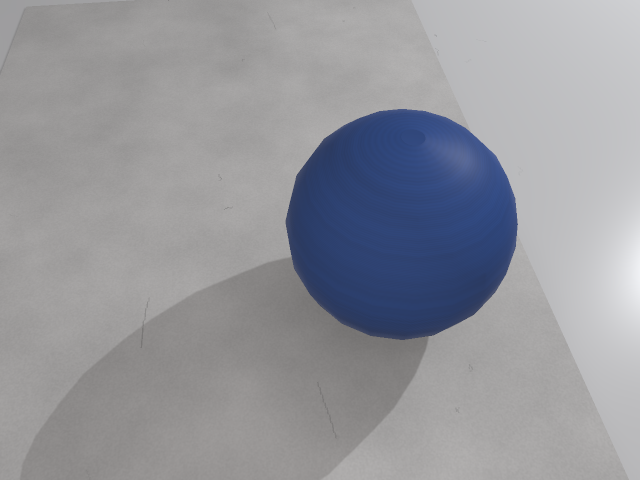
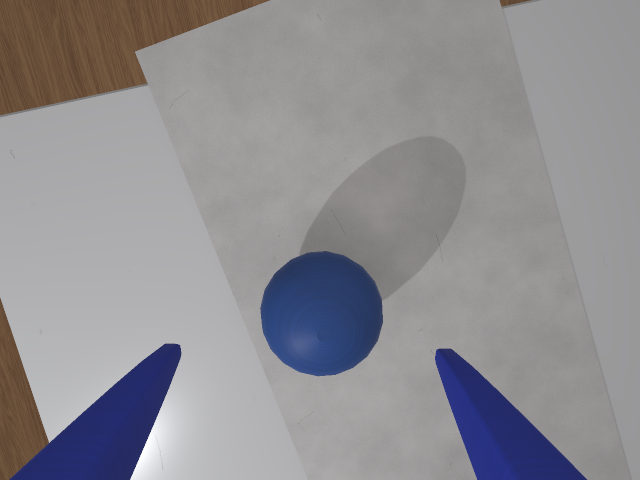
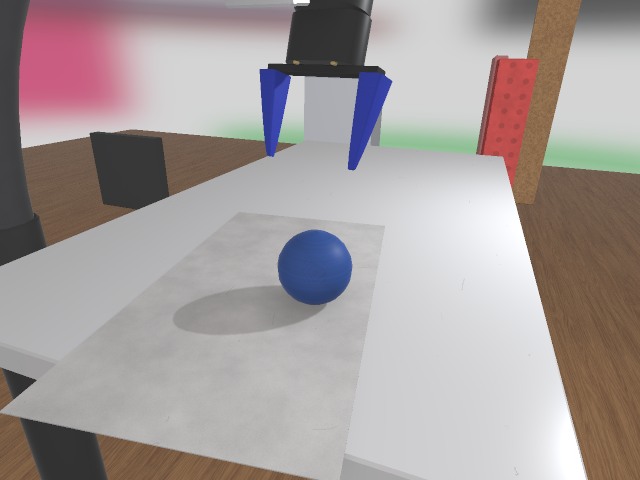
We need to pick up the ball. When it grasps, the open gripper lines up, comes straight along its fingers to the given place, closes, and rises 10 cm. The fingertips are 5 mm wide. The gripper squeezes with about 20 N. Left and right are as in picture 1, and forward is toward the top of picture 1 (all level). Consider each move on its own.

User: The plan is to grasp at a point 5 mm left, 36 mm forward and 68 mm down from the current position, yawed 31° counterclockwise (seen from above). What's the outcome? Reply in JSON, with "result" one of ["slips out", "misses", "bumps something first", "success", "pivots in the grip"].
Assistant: {"result": "misses"}

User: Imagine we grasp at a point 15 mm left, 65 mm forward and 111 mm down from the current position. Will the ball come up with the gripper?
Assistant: No

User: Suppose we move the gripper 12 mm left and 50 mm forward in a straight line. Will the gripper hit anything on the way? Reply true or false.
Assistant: false
